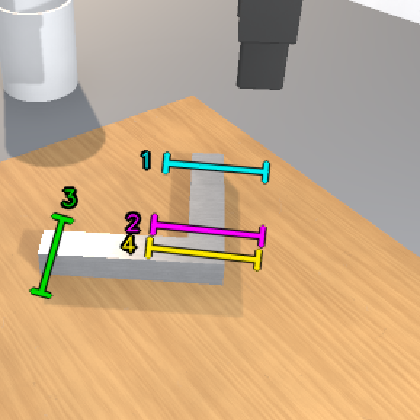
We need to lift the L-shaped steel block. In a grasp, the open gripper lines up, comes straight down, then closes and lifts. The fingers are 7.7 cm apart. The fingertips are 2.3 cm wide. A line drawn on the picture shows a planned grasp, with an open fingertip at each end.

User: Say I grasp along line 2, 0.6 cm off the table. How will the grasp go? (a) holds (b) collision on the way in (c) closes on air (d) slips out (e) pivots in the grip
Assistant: a
